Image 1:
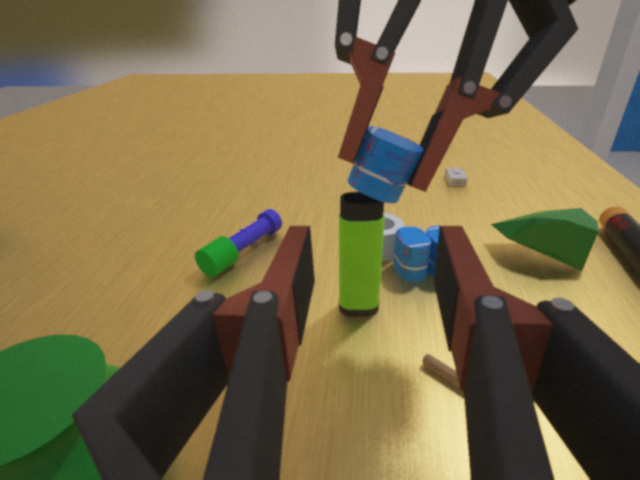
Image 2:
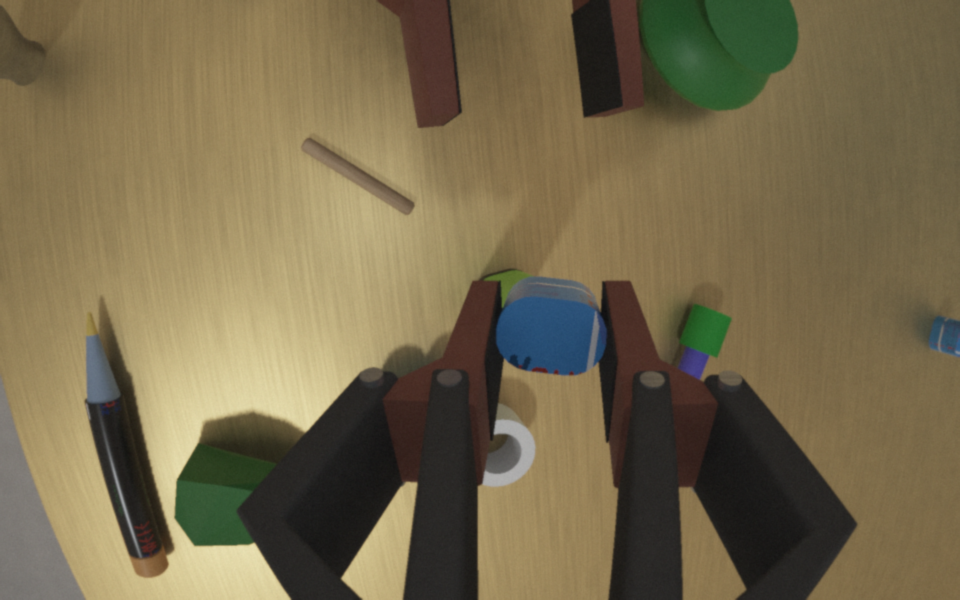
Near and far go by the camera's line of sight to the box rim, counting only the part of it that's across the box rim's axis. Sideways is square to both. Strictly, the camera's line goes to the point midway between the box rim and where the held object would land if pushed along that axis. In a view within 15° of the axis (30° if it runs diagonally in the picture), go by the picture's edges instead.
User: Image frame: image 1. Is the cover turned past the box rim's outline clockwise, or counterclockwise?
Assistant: clockwise
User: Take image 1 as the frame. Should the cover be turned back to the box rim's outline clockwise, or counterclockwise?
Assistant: counterclockwise
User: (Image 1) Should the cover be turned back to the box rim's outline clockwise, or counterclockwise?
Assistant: counterclockwise
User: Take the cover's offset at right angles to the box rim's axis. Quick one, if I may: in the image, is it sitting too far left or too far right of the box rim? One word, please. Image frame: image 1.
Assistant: right
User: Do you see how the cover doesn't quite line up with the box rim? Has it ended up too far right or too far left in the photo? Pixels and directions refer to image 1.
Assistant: It's ended up too far right.
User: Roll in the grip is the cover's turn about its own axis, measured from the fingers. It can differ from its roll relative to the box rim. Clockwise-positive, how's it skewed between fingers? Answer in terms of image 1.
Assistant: +7°
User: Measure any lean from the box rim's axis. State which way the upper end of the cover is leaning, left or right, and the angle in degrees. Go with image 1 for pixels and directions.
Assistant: Right, 20 degrees
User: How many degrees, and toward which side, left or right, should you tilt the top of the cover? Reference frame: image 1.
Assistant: 20 degrees, left
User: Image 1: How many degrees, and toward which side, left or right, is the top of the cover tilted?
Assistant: 20 degrees, right
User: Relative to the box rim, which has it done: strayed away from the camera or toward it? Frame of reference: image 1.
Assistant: toward
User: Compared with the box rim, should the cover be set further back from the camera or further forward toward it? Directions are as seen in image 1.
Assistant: Further back
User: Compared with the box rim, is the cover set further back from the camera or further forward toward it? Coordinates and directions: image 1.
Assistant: Further forward
